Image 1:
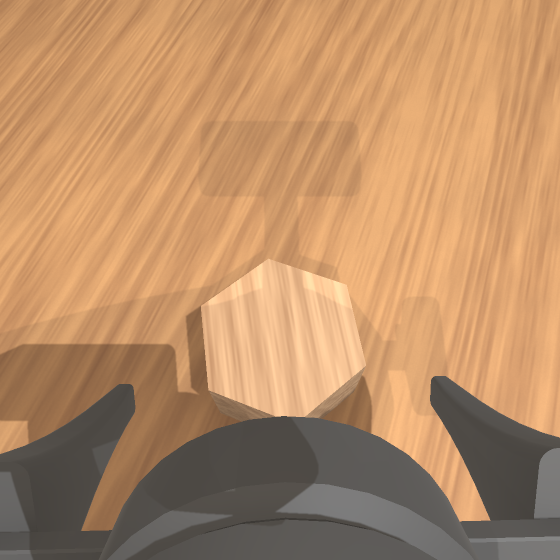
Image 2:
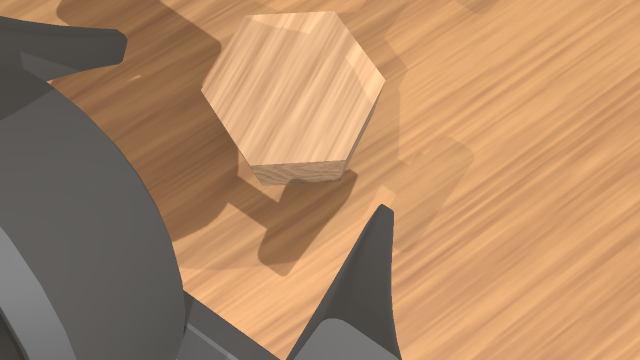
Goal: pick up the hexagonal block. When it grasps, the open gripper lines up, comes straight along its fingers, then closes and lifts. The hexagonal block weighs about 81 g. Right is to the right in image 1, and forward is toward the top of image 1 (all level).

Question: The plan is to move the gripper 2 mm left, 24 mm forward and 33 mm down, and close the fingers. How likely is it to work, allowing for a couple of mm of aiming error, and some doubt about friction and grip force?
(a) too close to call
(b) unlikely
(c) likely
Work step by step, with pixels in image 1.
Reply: Open fingertips: (158, 362) and (399, 355)
Their height above the table: 23 mm
Way in: clear.
The fingers overlap it by 27 mm from their tips.
Width at the pads: 63 mm
Once gripped, the pads press on it head-on.
Weight: about 81 g
Center of mass: (281, 351)
The pads can hold that.
Answer: c

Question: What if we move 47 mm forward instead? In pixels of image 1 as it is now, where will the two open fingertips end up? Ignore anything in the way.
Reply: (150, 279) and (414, 273)

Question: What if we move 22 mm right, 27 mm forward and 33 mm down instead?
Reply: (212, 354) and (451, 347)
